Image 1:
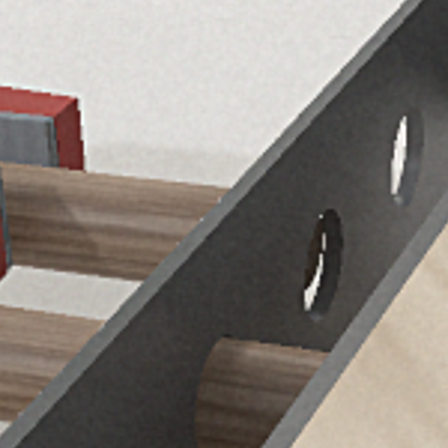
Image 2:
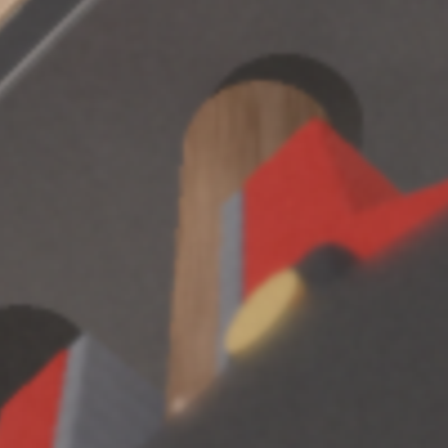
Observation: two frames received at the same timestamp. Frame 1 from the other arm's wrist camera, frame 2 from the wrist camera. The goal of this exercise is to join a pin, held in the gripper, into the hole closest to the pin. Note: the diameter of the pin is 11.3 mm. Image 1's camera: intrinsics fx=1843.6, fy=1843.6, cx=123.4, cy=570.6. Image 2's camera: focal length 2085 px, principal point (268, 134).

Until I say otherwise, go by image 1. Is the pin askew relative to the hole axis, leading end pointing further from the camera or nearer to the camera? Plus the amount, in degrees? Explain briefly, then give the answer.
Leading end at (309, 251)
30 mm back along its center line: (57, 219)
If it were straight, that would be at (57, 219)
The difference has a component of 0.0 px nearer to the camera
At about 3.97 px/mm, that's 0.0 / 3.97 = 0.0 mm
Its tail end leans asin(0.0 / 30) = 0° that way
=> 0 deg

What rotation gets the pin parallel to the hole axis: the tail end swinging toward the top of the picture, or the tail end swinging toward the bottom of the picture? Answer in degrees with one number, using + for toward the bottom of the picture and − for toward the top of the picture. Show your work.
Leading end at (309, 251)
30 mm back along its center line: (57, 219)
If it were straight, that would be at (57, 219)
The difference has a component of 0.0 px toward the bottom of the picture
At about 9.07 px/mm, that's 0.0 / 9.07 = 0.0 mm
Its tail end leans asin(0.0 / 30) = 0° that way
=> 0

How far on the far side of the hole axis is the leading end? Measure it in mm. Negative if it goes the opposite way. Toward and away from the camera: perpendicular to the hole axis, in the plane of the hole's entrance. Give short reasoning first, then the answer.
Image 1: leading end at (309, 251), hole at (304, 262)
Image 2: leading end at (261, 144), hole at (283, 128)
Let g be the gap along the axis, d the offset away from image 1's camera, and s the offset downward in image 1
s ≈ -1.3 mm
In image 1 it looks -0.4 mm out along the axis: 0.95 g - 0.32 d = -0.4
In image 2 it looks 1.1 mm out along the axis: 0.39 g + 0.87 d + 0.3 s = 1.1
Solving: g = 0.1 mm, d = 1.7 mm
=> 1.7
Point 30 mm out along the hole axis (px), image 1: (50, 230)
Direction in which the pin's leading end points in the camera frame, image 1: [0.90, 0.18, -0.39]
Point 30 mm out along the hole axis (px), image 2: (291, 319)
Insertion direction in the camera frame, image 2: [-0.01, -0.39, 0.92]
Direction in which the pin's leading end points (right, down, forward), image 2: [-0.01, -0.39, 0.92]
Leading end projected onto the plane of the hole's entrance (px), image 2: (261, 143)
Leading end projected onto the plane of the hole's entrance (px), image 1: (311, 251)

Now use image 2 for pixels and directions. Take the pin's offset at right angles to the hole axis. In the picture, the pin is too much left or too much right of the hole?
Too much left

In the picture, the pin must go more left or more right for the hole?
More right

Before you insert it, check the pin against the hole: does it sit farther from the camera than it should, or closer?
Farther

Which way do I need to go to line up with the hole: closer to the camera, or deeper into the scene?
Closer to the camera.
